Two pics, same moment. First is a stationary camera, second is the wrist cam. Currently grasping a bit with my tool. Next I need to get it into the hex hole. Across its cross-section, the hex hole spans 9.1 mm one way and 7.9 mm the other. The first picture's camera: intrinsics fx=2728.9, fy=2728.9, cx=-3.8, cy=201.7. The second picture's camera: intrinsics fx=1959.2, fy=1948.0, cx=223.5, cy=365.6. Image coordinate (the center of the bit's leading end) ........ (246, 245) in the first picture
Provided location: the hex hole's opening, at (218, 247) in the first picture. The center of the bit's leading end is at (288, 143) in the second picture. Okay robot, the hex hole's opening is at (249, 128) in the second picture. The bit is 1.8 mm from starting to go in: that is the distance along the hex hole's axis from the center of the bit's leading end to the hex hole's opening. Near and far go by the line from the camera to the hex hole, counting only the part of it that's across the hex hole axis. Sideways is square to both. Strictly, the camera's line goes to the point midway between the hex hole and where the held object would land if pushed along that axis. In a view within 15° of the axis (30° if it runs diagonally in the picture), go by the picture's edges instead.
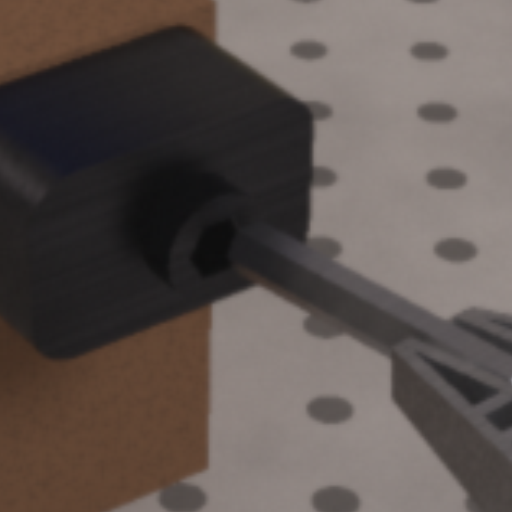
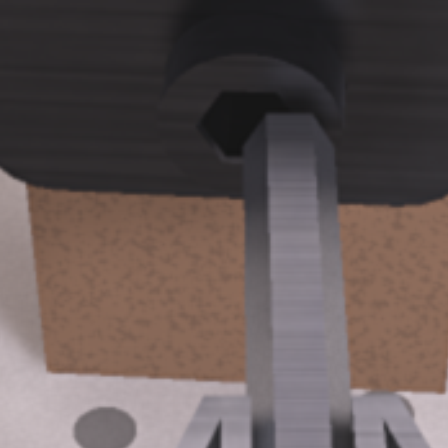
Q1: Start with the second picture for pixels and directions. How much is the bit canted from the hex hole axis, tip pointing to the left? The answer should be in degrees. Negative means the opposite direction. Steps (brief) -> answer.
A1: Tip at (288, 143)
30 mm back along its center line: (297, 367)
If it were straight, that would be at (267, 387)
The difference has a component of 27.8 px to the right
At about 12.52 px/mm, that's 27.8 / 12.52 = 2.2 mm
Its tail end leans asin(2.2 / 30) = 4° that way, so its tip points to the left
Answer: 4
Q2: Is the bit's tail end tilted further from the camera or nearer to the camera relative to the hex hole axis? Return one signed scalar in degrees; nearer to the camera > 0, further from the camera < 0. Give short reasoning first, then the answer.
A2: Tip at (288, 143)
30 mm back along its center line: (297, 367)
If it were straight, that would be at (267, 387)
The difference has a component of 20.9 px nearer to the camera
At about 8.39 px/mm, that's 20.9 / 8.39 = 2.5 mm
Its tail end leans asin(2.5 / 30) = 5° that way, so its tip points further from the camera
Answer: 5
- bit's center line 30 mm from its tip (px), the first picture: (396, 328)
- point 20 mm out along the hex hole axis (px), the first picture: (305, 315)
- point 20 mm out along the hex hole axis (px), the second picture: (233, 281)
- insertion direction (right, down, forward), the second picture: [0.08, -0.73, 0.68]
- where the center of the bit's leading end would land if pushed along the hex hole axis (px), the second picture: (289, 130)
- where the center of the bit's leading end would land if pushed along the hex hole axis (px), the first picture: (239, 240)
